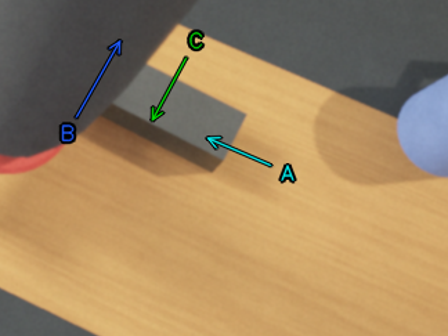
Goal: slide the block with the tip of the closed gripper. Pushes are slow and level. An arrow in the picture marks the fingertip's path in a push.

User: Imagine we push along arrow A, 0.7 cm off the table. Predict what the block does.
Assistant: It slides along with almost no turn.
